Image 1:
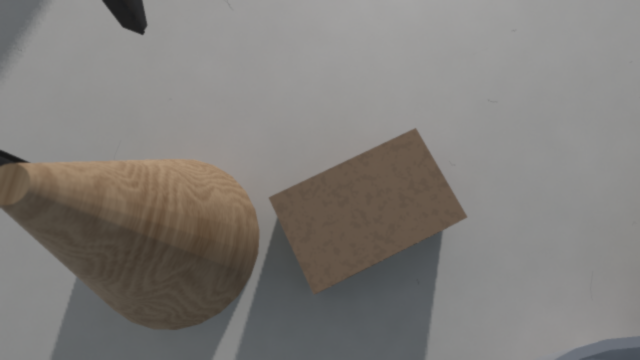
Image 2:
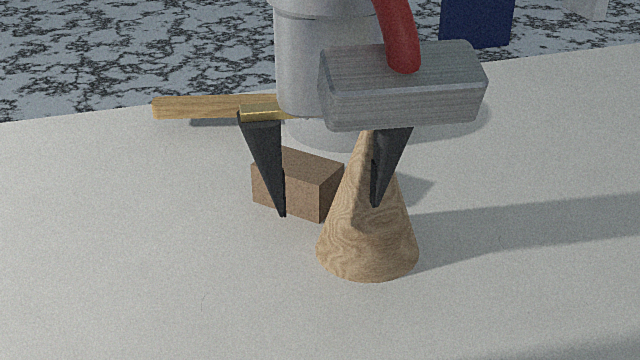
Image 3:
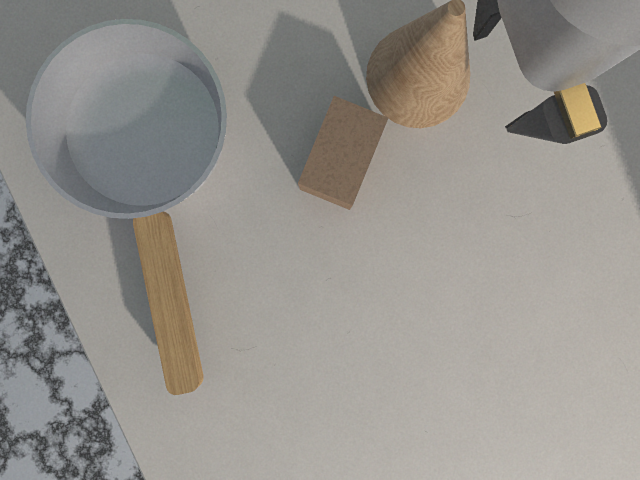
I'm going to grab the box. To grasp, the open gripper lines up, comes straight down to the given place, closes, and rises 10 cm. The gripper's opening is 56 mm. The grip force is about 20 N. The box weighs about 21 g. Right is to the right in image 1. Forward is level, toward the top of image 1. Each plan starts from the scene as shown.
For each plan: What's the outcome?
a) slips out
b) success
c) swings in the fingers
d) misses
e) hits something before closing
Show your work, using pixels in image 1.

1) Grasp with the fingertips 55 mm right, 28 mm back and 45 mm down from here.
Open fingertips: (239, 265) and (293, 145)
Their height above the table: 12 mm
Way in: a finger hits the cone at (219, 264).
Answer: e

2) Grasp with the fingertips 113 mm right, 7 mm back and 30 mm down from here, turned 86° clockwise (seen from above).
Open fingertips: (341, 125) and (475, 166)
Their height above the table: 27 mm
Way in: clear.
The fingers overlap it by 8 mm from their tips.
They meet a corner or a slope.
That's too steep for friction to hold.
Answer: a

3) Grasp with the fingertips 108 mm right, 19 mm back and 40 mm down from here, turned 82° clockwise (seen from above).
Open fingertips: (328, 164) and (459, 195)
Their height above the table: 17 mm
Way in: clear.
The fingers overlap it by 17 mm from their tips.
They meet a corner or a slope.
That's too steep for friction to hold.
Answer: a

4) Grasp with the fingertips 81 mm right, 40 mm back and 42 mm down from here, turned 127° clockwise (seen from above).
Open fingertips: (295, 173) and (363, 291)
Their height above the table: 16 mm
Way in: clear.
The fingers overlap it by 19 mm from their tips.
Width at the pads: 39 mm
Once gripped, the pads press on it about 5° from head-on.
Weight: about 21 g
Center of mass: (363, 215), 16 mm horizontally from the middle of where it's gripped
The pads can hold that.
Answer: b

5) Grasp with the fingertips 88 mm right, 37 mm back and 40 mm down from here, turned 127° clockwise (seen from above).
Open fingertips: (313, 166) and (384, 285)
Their height above the table: 18 mm
Way in: clear.
The fingers overlap it by 17 mm from their tips.
Width at the pads: 39 mm
Once gripped, the pads press on it head-on.
Weight: about 21 g
Center of mass: (363, 215), 7 mm horizontally from the middle of where it's gripped
The pads can hold that.
Answer: b

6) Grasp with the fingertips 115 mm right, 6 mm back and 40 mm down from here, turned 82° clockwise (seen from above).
Open fingertips: (344, 135) and (473, 165)
Their height above the table: 17 mm
Way in: clear.
The fingers overlap it by 18 mm from their tips.
They meet a corner or a slope.
That's too steep for friction to hold.
Answer: a

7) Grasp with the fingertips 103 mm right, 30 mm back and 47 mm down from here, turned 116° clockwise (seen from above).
Open fingertips: (337, 162) and (426, 258)
Their height above the table: 10 mm
Way in: clear.
The fingers overlap it by 25 mm from their tips.
Width at the pads: 42 mm
Once gripped, the pads press on it about 15° from head-on.
Weight: about 21 g
Center of mass: (363, 215), 9 mm horizontally from the middle of where it's gripped
The pads can hold that.
Answer: b

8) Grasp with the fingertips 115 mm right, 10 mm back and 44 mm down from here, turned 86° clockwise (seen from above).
Open fingertips: (345, 142) and (470, 181)
Their height above the table: 13 mm
Way in: clear.
The fingers overlap it by 21 mm from their tips.
They meet a corner or a slope.
That's too steep for friction to hold.
Answer: a
